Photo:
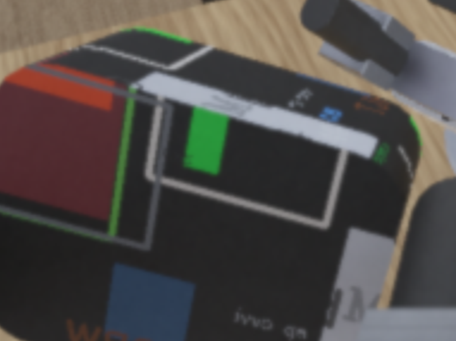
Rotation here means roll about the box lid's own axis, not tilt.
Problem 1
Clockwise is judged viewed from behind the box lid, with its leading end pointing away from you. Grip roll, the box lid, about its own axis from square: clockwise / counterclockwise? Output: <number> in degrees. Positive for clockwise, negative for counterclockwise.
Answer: 17
